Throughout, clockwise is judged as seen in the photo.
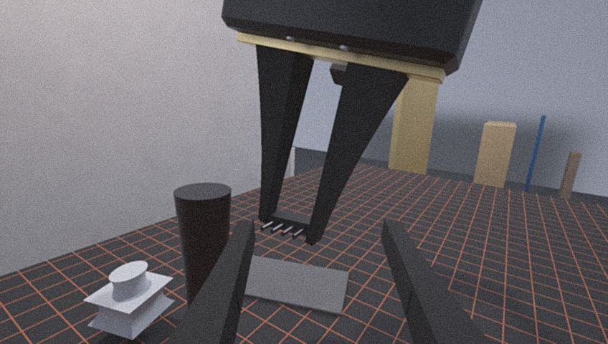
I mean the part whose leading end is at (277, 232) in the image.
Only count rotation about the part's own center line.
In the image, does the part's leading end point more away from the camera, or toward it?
Toward
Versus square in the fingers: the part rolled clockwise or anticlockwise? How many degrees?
Anticlockwise, 10°
